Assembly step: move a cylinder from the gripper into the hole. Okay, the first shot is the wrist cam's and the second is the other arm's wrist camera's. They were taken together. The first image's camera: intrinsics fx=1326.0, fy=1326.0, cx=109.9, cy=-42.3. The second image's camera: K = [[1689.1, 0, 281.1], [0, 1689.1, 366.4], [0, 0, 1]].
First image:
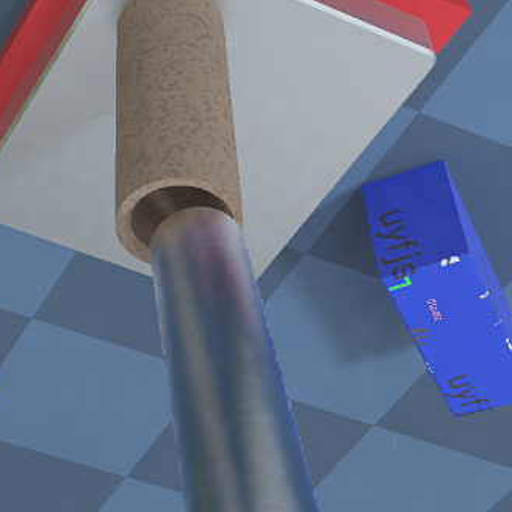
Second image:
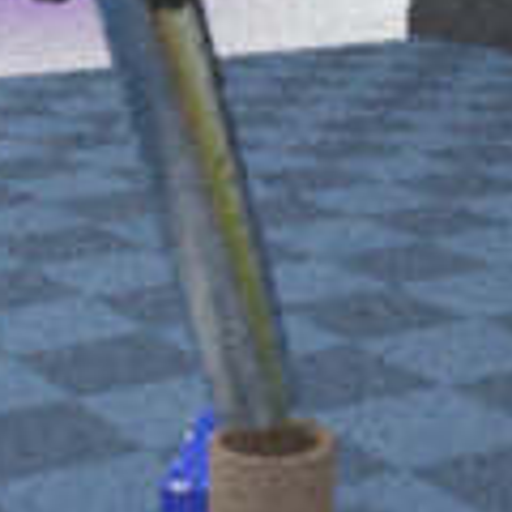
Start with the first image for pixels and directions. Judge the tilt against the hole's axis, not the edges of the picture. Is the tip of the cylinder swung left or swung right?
It's swung left.

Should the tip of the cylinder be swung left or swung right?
It should be swung right.

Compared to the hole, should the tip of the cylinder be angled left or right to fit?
Right.

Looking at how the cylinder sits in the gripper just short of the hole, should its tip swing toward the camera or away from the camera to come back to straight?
Its tip should swing 17° toward the camera.

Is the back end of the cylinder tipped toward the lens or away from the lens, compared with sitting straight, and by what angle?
Toward the lens, 17°

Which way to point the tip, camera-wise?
Toward the camera.

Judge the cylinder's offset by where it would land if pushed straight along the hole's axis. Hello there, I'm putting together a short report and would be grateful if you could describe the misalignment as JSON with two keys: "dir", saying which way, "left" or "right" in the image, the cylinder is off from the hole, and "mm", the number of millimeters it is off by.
{"dir": "right", "mm": 2.3}

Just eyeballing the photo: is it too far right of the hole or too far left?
It's too far right.
